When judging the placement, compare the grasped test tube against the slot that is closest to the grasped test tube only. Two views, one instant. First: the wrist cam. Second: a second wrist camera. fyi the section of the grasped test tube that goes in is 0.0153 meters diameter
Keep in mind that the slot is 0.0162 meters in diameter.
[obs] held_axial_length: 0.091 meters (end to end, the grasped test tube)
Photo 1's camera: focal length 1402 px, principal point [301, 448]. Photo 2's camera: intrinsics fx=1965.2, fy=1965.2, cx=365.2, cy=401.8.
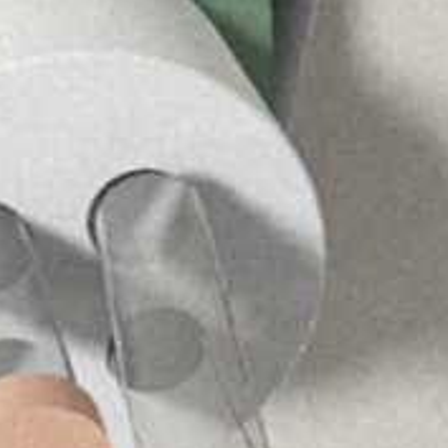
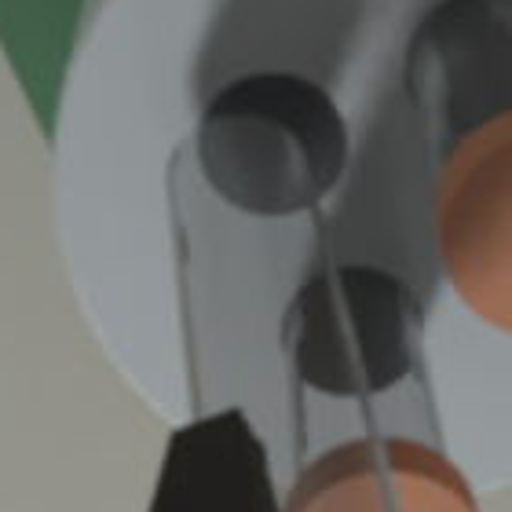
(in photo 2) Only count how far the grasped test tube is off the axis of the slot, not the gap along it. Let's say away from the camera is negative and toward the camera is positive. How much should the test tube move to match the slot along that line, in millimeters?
+1.2 mm

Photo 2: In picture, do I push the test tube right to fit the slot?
Yes

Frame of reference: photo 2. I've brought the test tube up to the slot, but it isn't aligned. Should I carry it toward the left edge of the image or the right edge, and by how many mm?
The right edge, 3.9 mm

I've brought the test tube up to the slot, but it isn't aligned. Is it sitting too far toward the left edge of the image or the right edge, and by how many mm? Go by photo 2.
The left edge, 3.9 mm

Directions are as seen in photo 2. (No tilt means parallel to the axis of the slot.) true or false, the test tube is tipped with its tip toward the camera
true

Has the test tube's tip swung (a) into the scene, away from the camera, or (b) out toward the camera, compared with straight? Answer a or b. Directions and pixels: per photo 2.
b

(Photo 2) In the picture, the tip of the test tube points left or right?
left
